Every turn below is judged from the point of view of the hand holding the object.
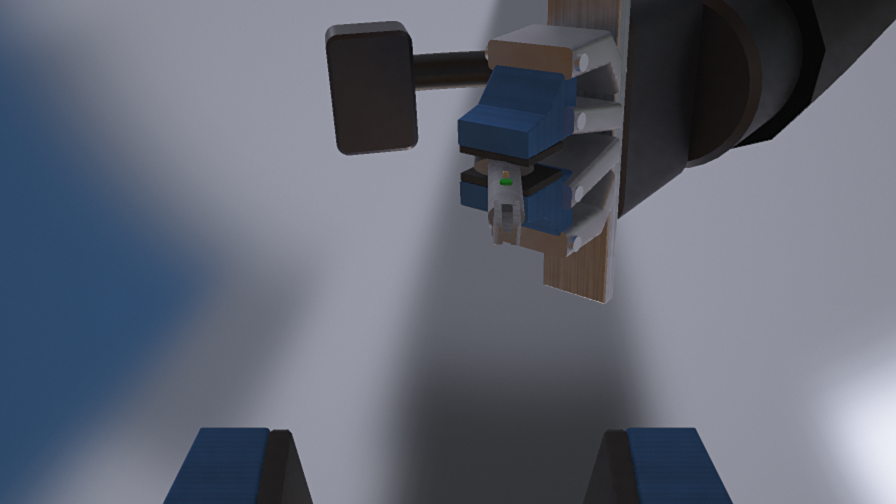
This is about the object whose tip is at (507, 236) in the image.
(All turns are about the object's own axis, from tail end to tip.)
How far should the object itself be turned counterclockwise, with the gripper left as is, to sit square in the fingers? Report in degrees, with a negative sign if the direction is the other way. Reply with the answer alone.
-3.7

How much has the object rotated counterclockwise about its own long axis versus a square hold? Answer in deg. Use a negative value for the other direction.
3.7
